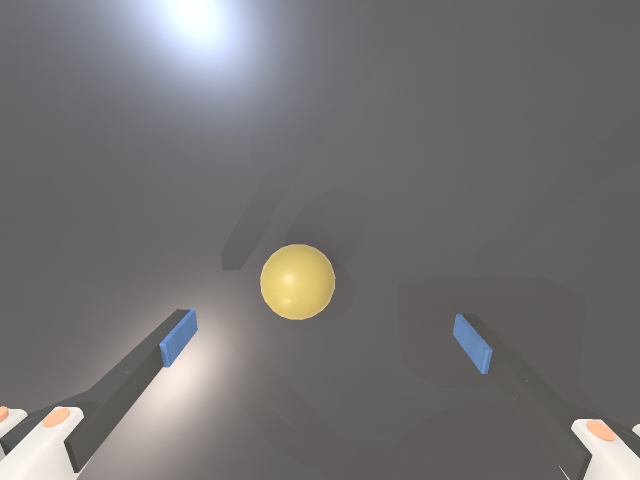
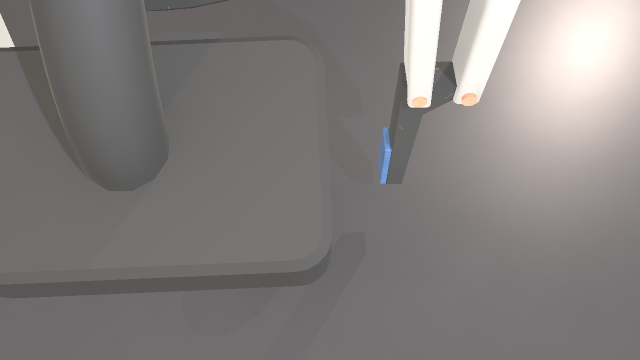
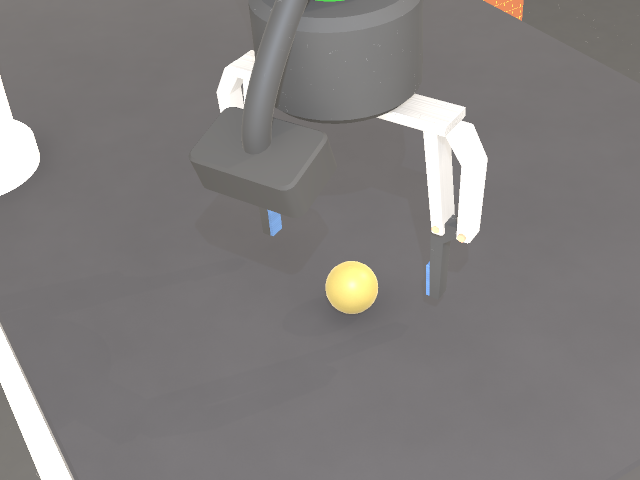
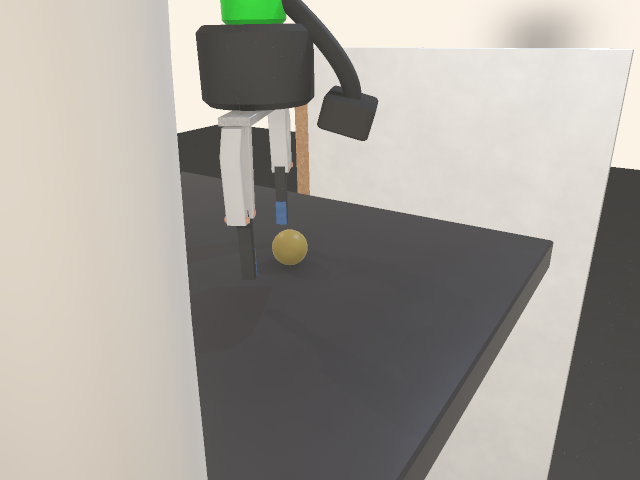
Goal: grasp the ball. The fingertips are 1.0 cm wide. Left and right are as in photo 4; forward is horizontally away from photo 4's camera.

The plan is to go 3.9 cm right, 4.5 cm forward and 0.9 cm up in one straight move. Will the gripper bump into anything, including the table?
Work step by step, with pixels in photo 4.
Path of the gripper's tip: (268, 247) to (313, 218)
Height above the table: 2.0 cm to 2.8 cm
Nothing is in the way.
Answer: No.
